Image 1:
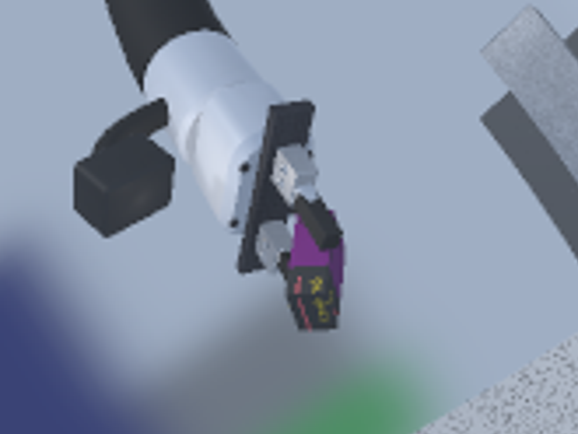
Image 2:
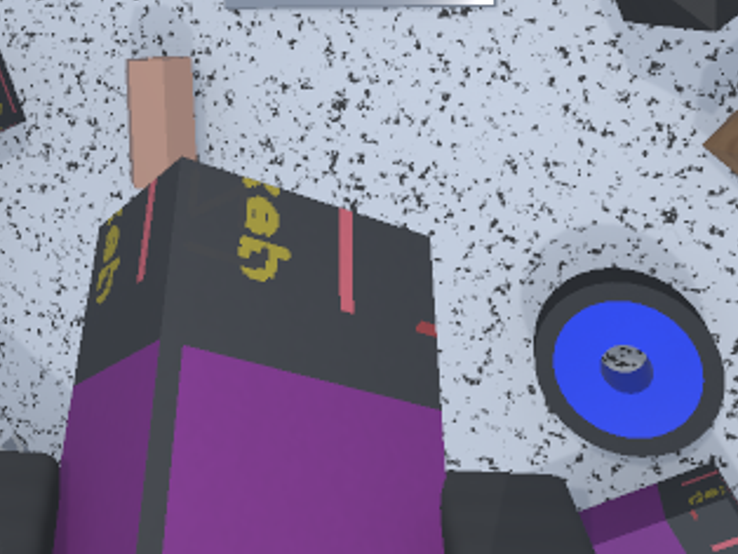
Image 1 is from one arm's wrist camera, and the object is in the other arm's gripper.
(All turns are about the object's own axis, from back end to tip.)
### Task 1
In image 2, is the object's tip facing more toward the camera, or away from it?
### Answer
away

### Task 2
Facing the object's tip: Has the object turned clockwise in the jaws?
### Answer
no

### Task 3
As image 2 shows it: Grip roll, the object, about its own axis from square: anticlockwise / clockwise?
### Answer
clockwise

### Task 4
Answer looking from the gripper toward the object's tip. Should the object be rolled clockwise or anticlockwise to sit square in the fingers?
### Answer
anticlockwise
